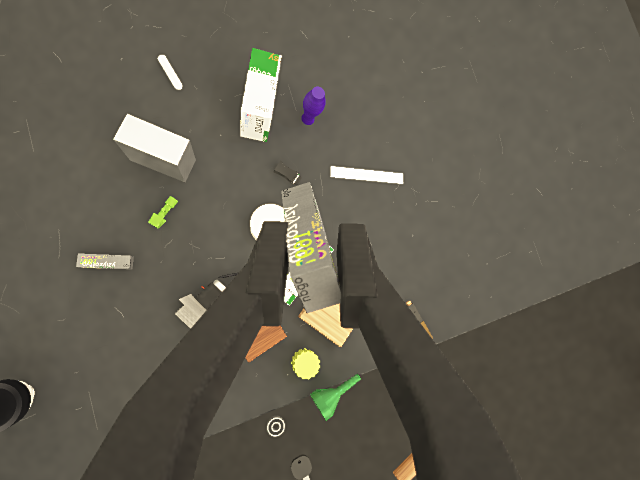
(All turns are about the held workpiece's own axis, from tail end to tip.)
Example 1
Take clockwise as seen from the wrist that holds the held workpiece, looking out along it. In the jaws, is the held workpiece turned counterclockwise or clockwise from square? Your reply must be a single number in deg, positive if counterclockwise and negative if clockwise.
18
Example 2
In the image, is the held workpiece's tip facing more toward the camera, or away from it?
away
